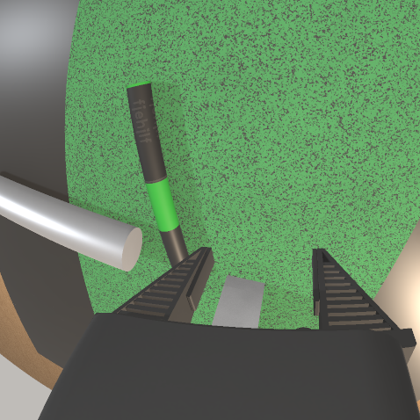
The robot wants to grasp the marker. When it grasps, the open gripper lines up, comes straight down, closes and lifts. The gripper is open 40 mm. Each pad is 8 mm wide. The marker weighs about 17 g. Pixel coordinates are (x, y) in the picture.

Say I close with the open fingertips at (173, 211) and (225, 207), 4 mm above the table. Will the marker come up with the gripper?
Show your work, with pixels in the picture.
Way in: a finger hits the marker at (160, 215).
Answer: No
